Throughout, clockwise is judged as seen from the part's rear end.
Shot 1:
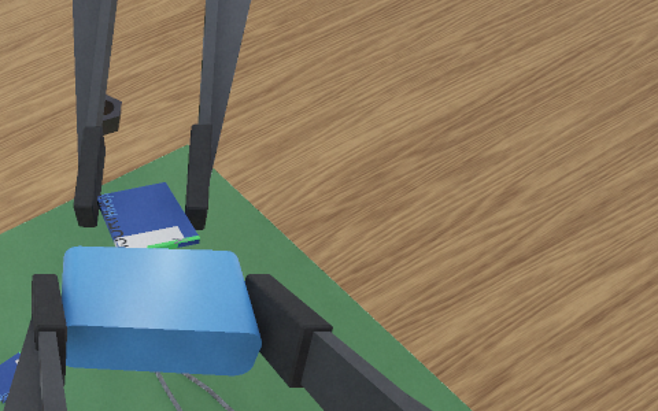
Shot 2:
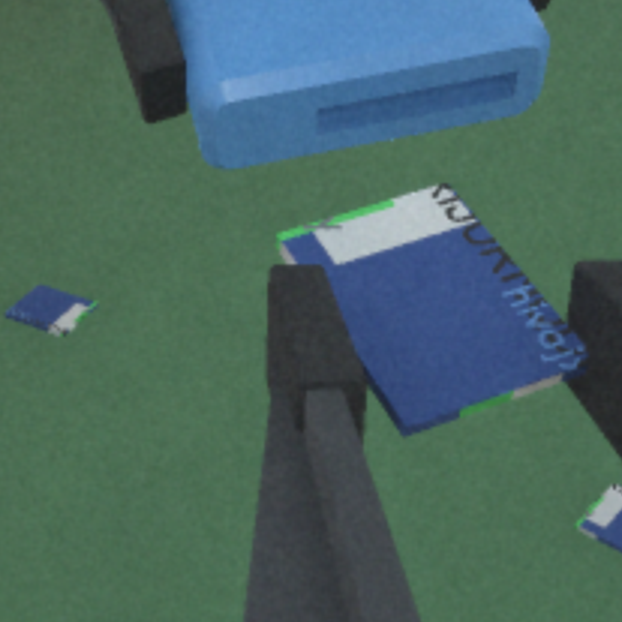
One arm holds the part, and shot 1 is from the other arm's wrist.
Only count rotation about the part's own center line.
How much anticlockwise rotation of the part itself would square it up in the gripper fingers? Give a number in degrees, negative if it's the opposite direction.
0
